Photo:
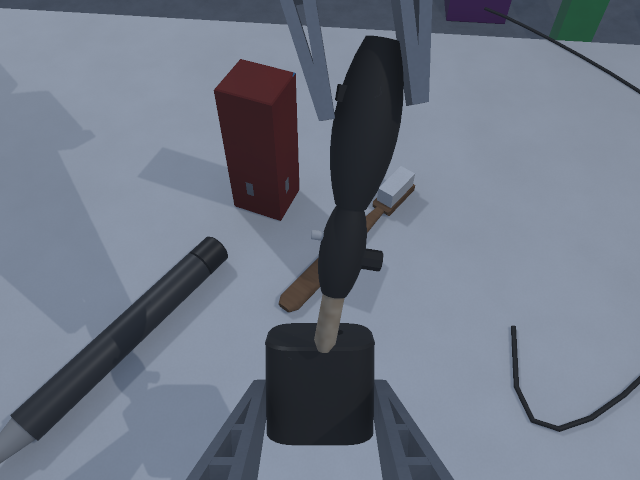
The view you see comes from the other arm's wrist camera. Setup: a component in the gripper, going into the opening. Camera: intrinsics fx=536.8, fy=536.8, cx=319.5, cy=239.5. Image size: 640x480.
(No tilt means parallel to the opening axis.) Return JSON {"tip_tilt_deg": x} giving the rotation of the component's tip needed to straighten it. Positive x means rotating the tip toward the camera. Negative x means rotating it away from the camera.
{"tip_tilt_deg": 8.5}
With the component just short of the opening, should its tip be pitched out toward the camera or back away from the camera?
Out toward the camera
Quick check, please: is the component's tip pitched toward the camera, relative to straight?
No
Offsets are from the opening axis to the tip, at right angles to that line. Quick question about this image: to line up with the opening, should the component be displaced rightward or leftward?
It should be displaced rightward.
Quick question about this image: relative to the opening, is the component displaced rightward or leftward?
It's displaced leftward.
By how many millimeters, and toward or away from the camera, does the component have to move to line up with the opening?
16.3 mm away from the camera.
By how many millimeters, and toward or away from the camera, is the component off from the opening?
16.3 mm toward the camera.
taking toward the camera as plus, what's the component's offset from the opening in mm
+16.3 mm
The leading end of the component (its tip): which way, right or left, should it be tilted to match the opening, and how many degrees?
Right, 9.8°
